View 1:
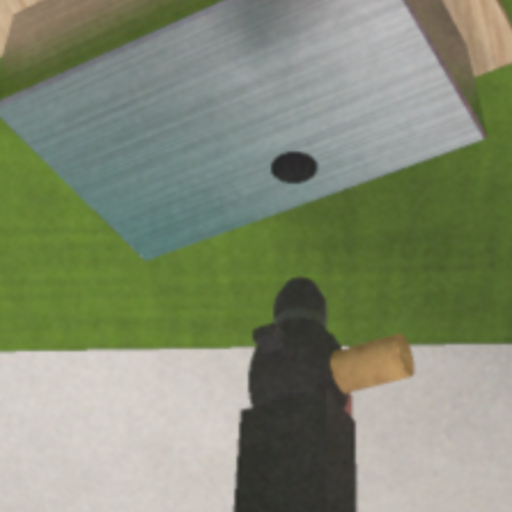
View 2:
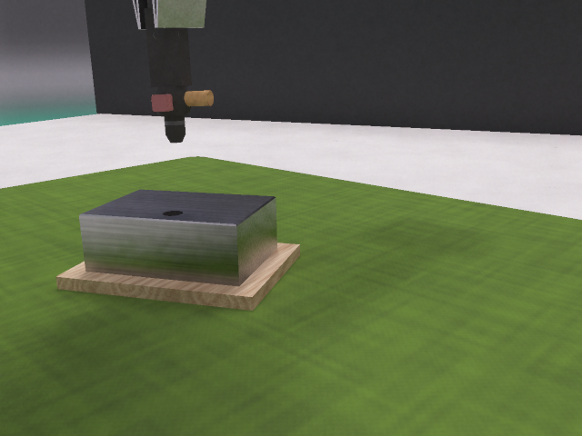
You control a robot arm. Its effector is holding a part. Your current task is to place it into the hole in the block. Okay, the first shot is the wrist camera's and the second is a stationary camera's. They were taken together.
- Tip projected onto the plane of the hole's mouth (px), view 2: (181, 211)
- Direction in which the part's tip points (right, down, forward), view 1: [0.06, -0.66, 0.75]
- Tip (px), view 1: (300, 286)
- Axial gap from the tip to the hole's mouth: 27 mm
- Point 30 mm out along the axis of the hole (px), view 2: (166, 135)
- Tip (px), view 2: (176, 142)
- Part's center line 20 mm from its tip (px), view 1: (297, 410)
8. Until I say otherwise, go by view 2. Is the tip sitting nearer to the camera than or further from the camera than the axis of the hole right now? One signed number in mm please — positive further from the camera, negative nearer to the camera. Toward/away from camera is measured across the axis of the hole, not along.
2
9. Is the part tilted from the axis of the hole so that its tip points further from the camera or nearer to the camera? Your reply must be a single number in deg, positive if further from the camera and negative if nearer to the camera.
-3
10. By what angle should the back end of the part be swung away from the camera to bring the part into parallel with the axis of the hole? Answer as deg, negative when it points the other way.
-3
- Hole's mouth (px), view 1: (294, 167)
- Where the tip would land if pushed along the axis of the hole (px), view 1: (295, 151)
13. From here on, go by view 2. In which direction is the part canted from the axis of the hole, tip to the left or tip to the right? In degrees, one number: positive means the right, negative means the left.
1
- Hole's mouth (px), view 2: (172, 213)
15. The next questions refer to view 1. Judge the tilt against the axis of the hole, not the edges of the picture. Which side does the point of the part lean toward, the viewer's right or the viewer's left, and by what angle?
The viewer's right, 3°
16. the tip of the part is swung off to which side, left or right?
right
